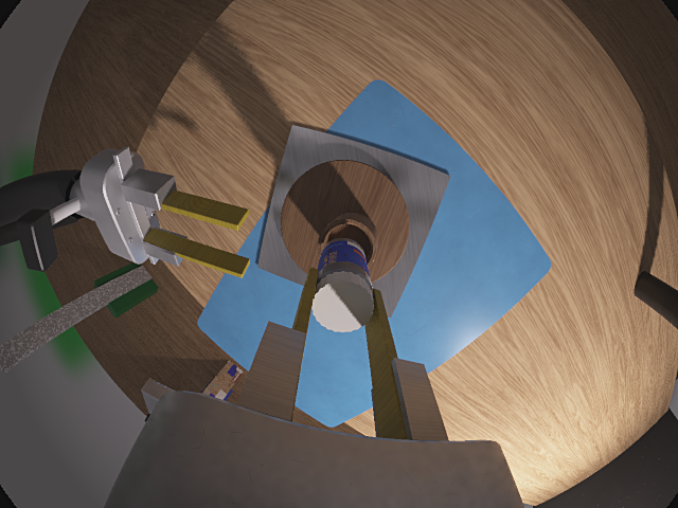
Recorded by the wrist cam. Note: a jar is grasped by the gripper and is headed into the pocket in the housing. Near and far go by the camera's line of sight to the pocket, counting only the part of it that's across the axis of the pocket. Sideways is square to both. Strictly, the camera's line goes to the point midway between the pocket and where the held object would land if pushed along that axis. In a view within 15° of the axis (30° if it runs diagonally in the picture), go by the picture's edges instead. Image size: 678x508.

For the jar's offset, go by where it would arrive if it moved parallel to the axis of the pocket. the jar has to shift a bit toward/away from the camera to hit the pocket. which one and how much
toward, 4.6 mm
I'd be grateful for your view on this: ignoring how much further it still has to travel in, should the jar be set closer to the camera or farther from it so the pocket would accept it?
closer
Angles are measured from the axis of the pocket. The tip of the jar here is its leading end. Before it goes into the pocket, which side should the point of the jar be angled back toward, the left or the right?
It should be angled back toward the right.
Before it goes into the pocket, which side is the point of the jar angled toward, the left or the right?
It's angled toward the left.
